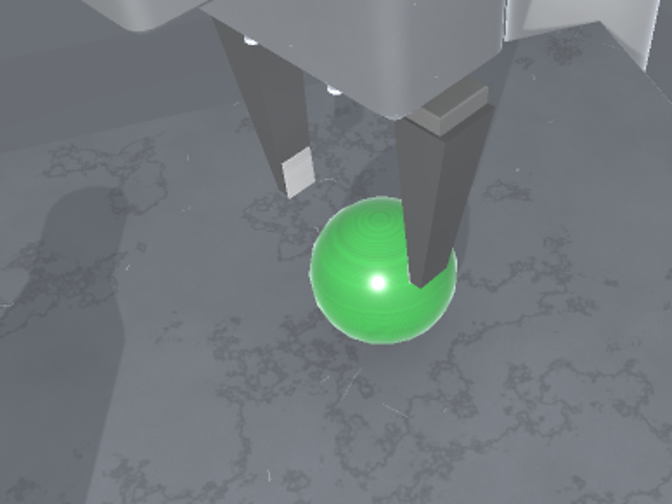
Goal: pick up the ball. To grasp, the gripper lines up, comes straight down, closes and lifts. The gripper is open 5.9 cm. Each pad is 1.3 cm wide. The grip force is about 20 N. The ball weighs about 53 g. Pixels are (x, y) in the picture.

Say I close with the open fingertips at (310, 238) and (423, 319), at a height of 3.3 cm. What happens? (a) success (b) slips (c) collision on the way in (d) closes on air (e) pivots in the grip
a
